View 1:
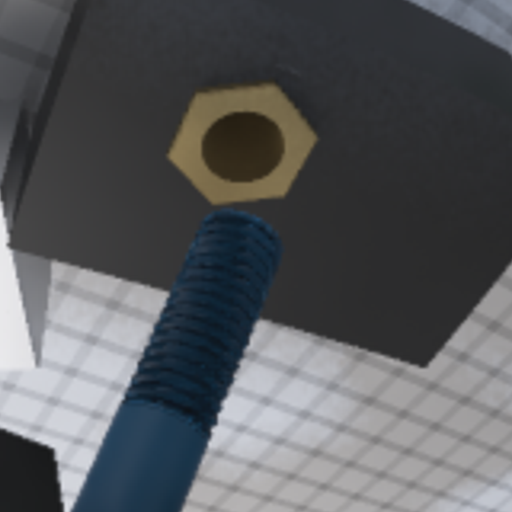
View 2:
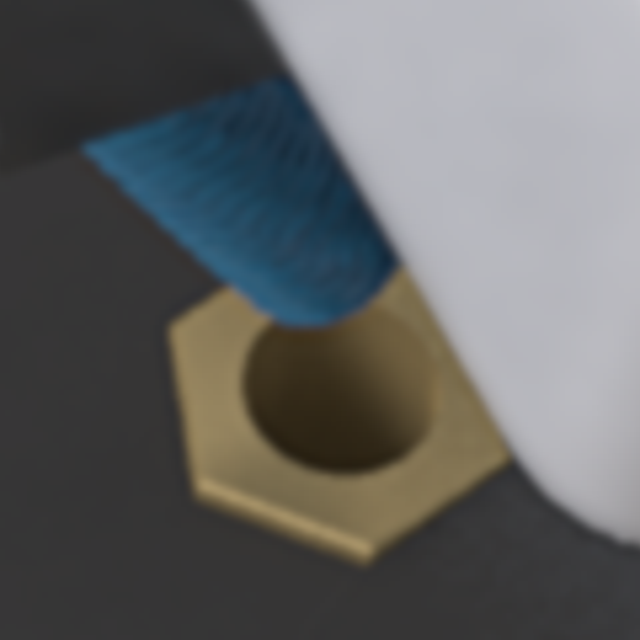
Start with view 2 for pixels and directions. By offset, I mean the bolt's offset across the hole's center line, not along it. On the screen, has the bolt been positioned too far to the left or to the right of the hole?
It has been positioned too far to the left.

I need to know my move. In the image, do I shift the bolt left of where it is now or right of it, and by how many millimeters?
Right of it, 2.4 mm

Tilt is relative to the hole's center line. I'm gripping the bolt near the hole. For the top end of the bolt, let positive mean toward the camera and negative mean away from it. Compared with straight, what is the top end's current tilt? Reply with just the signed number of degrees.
7

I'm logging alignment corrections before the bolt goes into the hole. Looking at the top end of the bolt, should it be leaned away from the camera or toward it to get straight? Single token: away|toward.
away

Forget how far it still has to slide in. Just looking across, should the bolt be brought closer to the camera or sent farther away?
farther away

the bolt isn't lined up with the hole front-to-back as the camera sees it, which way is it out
forward, toward the camera

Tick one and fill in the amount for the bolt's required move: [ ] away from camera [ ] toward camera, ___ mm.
Away from camera, 0.9 mm

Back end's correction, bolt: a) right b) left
a
